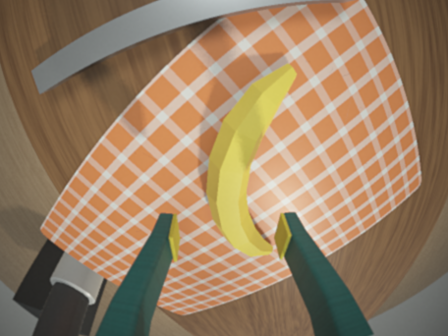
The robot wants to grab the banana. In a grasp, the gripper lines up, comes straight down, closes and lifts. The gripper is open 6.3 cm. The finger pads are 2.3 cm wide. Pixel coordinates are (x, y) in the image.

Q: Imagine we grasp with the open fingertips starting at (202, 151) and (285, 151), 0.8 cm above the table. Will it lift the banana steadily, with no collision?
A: Yes
